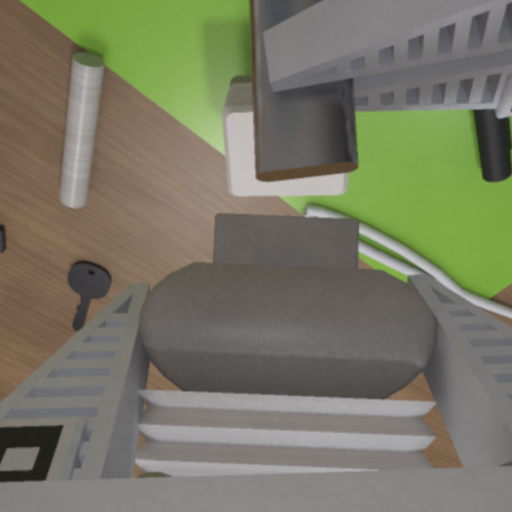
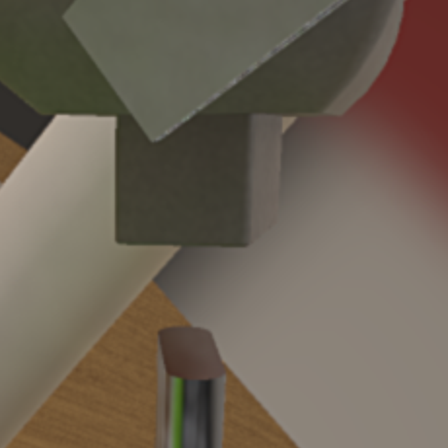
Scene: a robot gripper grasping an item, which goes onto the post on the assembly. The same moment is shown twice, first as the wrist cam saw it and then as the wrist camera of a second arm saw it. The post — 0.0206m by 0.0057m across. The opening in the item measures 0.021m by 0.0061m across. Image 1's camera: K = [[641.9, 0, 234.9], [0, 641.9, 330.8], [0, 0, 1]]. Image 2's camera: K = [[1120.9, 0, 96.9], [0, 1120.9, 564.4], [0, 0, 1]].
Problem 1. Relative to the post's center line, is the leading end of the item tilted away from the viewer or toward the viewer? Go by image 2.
Toward
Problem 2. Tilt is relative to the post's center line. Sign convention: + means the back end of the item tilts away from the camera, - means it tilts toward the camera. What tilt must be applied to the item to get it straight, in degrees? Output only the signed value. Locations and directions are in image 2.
-4
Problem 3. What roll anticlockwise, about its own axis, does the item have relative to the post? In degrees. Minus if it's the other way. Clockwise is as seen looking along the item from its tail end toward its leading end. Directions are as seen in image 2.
-14
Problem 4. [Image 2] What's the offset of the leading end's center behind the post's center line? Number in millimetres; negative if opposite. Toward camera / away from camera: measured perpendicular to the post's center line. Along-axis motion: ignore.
4.6
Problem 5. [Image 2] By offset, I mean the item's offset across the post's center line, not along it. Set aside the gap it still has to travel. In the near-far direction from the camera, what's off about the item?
It's too far from the camera.
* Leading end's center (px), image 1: (284, 224)
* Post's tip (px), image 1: (306, 172)
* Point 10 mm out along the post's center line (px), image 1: (308, 220)
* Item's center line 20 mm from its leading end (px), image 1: (281, 325)
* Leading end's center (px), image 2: (203, 233)
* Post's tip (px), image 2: (189, 350)
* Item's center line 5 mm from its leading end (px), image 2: (205, 180)
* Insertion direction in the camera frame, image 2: [0.00, 0.90, 0.43]
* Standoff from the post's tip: 10.7 mm
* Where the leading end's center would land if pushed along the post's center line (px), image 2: (199, 339)
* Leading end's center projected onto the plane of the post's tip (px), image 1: (282, 172)
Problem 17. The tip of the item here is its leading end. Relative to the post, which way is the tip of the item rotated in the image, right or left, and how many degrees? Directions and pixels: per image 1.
Right, 4 degrees
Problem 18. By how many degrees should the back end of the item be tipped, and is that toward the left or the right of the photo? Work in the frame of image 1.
4°, toward the right.
